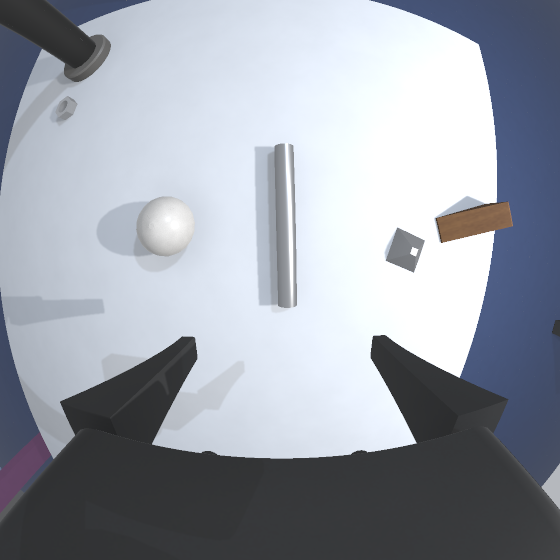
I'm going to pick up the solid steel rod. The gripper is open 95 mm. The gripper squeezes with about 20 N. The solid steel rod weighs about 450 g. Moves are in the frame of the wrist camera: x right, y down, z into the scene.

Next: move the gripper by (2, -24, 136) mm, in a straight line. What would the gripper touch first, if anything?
Nothing
